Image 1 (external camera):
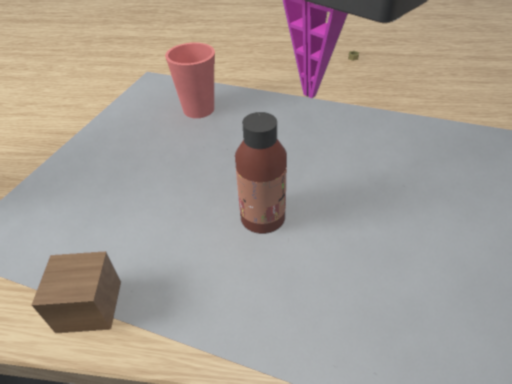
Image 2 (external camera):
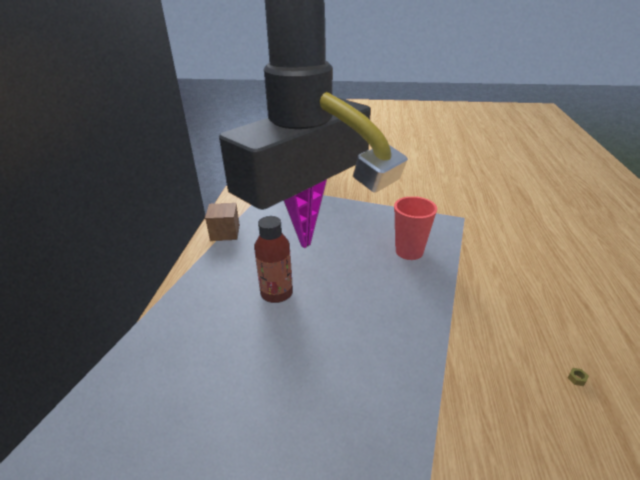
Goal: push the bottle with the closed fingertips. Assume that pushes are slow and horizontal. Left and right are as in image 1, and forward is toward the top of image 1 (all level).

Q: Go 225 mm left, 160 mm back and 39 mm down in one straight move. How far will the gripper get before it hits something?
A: About 46 mm
